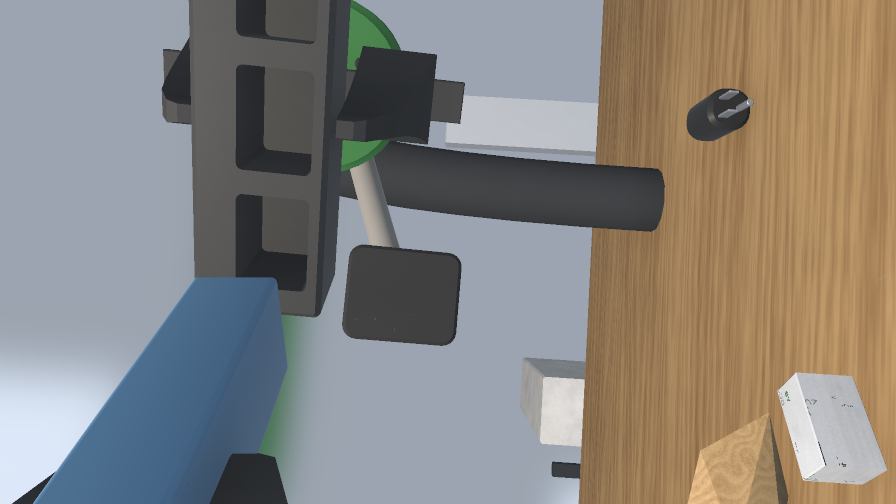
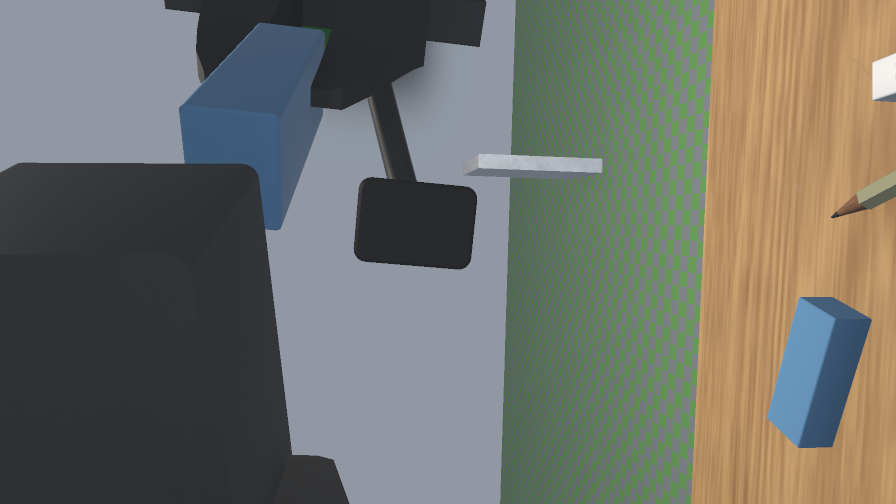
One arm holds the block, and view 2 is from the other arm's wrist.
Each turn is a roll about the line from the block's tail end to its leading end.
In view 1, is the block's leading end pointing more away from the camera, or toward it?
away
